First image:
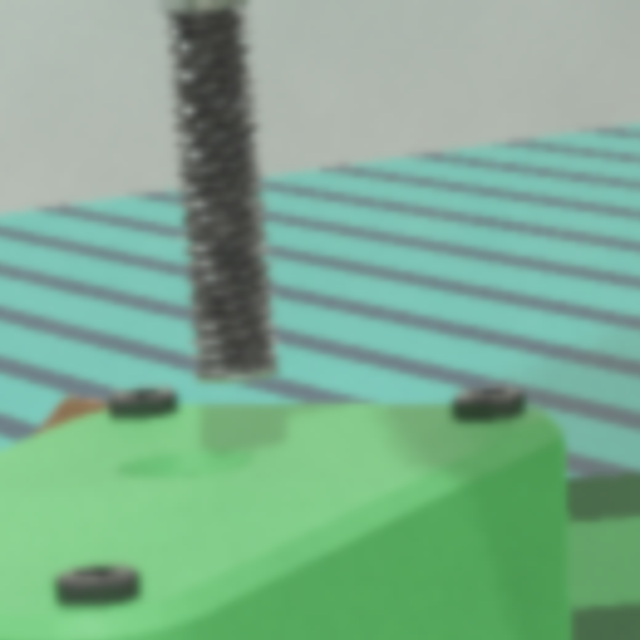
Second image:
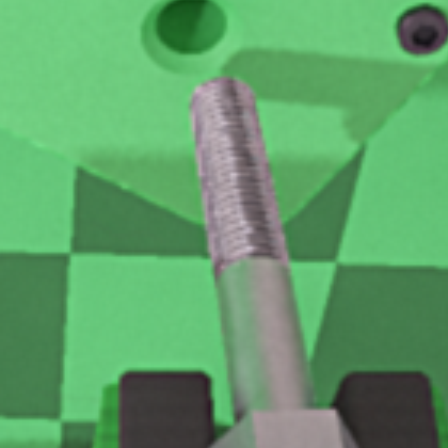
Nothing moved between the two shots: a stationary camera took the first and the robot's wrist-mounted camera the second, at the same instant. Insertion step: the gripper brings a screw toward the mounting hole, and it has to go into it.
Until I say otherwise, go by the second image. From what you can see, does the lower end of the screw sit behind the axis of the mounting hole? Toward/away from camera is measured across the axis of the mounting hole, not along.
yes

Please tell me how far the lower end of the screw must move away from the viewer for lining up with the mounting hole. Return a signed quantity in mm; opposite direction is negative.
-4.3

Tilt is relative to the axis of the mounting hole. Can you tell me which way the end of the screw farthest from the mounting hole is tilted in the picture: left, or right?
Right

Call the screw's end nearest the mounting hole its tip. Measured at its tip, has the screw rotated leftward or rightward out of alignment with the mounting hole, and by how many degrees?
Leftward, 1.5°
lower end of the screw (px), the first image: (237, 376)
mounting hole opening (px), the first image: (186, 464)
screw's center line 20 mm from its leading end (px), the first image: (209, 56)
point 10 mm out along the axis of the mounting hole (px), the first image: (175, 307)
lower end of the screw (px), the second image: (221, 101)
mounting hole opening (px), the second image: (192, 33)
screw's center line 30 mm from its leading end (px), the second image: (265, 354)
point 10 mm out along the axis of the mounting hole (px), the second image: (199, 100)
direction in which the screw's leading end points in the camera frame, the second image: [-0.03, -0.67, 0.74]
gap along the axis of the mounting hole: 4.9 mm
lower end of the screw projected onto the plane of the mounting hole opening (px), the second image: (217, 69)
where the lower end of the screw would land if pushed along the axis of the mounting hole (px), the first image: (242, 451)

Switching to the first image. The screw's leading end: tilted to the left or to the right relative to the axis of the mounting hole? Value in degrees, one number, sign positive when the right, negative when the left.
1.1
